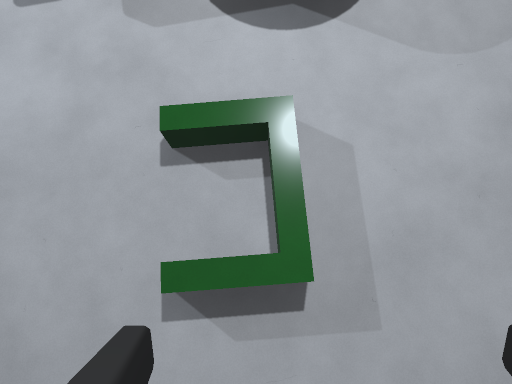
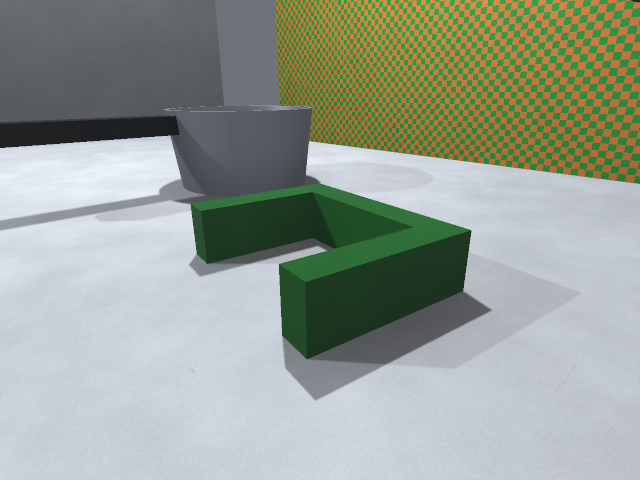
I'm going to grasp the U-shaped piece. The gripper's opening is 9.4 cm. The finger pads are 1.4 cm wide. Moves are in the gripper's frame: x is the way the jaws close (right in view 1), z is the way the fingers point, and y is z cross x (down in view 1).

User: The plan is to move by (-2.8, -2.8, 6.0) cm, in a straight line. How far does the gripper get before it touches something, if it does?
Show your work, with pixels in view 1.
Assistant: Path of the gripper's tip: (326, 344) to (234, 187)
Height above the table: 10.9 cm to 7.0 cm
Nothing is in the way.
Answer: All the way

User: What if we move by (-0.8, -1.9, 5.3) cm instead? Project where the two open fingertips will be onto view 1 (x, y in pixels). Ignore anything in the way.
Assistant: (167, 213) and (402, 210)

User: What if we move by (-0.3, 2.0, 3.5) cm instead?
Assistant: (177, 326) and (424, 324)

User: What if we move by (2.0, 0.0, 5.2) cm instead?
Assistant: (237, 257) and (466, 254)

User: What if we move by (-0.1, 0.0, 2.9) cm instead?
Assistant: (175, 287) and (445, 284)
